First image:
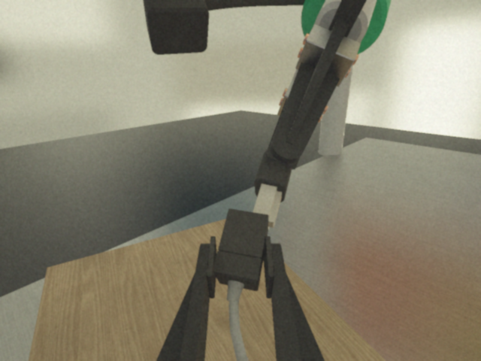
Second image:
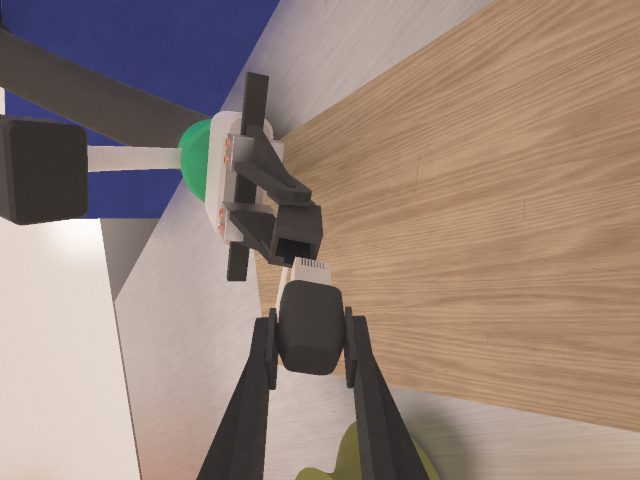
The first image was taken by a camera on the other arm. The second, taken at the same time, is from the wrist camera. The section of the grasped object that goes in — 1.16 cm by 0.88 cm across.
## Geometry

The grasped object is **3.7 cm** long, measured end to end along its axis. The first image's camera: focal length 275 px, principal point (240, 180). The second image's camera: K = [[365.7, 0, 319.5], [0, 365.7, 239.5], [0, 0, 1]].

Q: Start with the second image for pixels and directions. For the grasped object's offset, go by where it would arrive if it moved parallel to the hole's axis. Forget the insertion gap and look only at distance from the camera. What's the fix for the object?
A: Move it toward the camera.

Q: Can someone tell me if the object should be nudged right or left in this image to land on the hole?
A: It should be nudged left.

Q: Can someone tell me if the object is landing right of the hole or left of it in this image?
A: It's landing right of it.

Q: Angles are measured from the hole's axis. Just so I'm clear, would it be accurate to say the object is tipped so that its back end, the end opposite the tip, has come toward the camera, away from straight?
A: No

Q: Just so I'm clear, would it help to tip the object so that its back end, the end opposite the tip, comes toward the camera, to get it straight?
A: Yes

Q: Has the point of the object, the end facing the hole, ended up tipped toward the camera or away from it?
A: Toward the camera
